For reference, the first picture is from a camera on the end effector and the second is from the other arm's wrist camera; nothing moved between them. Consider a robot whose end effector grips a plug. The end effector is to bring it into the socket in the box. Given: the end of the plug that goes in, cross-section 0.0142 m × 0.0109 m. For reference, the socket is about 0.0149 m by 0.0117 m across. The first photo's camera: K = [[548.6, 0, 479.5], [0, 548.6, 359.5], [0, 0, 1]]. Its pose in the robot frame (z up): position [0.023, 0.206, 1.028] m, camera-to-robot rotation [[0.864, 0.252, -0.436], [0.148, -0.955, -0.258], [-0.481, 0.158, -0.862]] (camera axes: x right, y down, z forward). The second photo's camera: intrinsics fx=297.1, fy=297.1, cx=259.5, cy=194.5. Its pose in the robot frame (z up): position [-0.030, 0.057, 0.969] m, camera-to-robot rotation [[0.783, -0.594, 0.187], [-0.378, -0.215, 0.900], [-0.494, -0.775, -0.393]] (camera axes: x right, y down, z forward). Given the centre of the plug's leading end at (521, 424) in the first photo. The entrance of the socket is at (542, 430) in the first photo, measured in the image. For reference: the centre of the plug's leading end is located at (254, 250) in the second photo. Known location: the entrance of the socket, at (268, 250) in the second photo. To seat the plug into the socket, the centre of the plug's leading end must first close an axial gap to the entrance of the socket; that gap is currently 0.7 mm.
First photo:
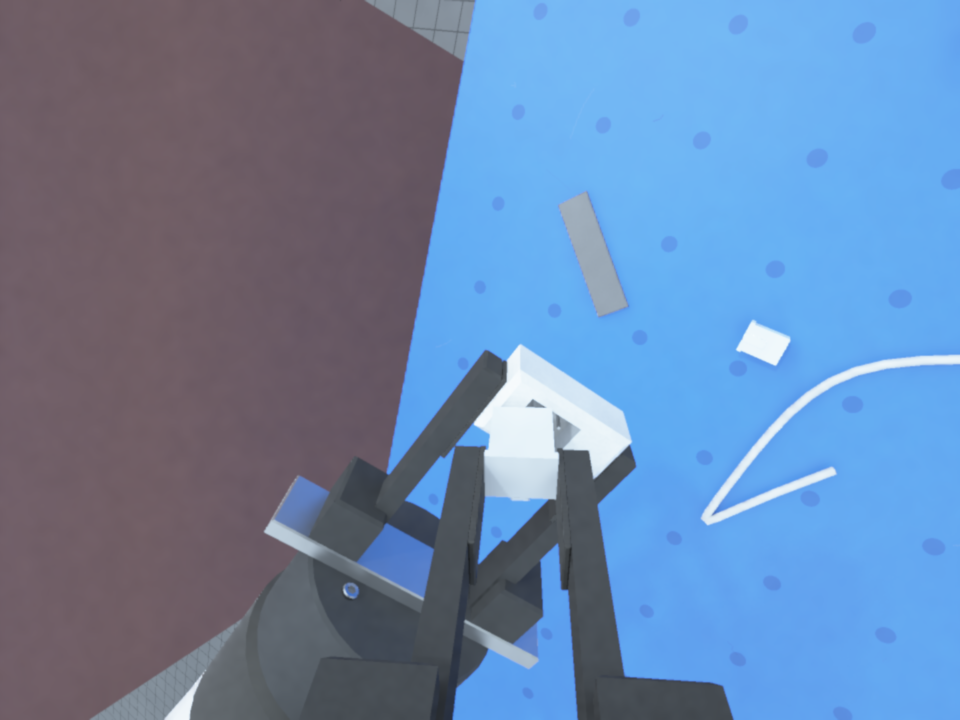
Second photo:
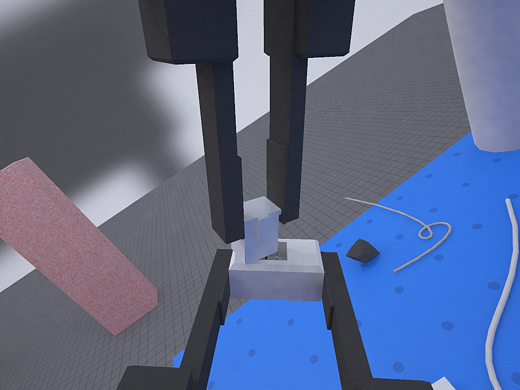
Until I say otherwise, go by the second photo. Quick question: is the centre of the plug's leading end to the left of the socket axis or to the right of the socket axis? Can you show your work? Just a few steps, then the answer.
Leading end at (254, 250), socket at (268, 250)
Gap along the axis ≈ 0.7 mm
Pushed straight in, it lands at (254, 252)
Its miss has a component of 13.8 px to the left
Scale that way ≈ 2.56 px/mm
Offset = 13.8 / 2.56 = 5.4 mm
=> left
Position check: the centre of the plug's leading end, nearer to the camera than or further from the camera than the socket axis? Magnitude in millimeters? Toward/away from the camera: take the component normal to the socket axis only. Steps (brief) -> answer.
The second photo: leading end at (254, 250), socket at (268, 250)
The first photo: leading end at (521, 424), socket at (542, 430)
Let g be the gap along the axis, d the offset away from the second photo's camera, and s the offset to the right in the second photo
s ≈ -5.4 mm
In the second photo it looks -0.2 mm out along the axis: 0.79 g + 0.61 d + 0.02 s = -0.2
In the first photo it looks -1.4 mm out along the axis: 0.56 g - 0.67 d + 0.48 s = -1.4
Solving: g = 0.8 mm, d = -1.1 mm
=> 1.1 mm nearer
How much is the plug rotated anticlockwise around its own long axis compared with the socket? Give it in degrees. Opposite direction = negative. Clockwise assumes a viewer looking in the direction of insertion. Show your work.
Across its leading end, its midline runs from (237, 257) to (269, 244)
Matched to the socket, that would run from (236, 249) to (272, 251)
So it's rolled about 35° anticlockwise
=> +35
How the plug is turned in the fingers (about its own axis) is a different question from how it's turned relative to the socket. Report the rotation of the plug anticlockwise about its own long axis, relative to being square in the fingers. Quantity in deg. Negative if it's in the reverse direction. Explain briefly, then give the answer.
Across its leading end, its midline runs from (237, 257) to (269, 244)
Square in the fingers, that would run from (237, 257) to (269, 244)
So it's rolled about 0°
=> 0
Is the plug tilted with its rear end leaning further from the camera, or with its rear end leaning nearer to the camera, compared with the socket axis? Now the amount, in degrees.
2° nearer
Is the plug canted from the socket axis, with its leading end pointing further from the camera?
yes
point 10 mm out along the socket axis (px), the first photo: (543, 454)
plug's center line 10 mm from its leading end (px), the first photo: (521, 450)
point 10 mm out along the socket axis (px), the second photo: (268, 228)
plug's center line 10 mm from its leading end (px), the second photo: (254, 229)
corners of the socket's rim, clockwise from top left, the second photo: (250, 240), (286, 241), (287, 260), (247, 259)
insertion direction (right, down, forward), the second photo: [0.01, 0.89, 0.45]
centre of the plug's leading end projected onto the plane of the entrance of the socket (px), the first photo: (521, 423)
